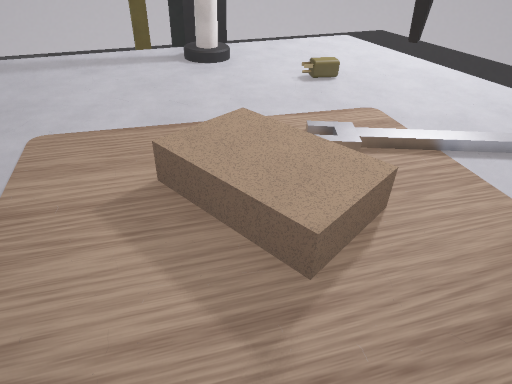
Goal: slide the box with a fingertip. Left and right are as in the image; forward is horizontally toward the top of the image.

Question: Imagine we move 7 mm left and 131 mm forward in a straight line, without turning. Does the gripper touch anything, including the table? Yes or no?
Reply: No
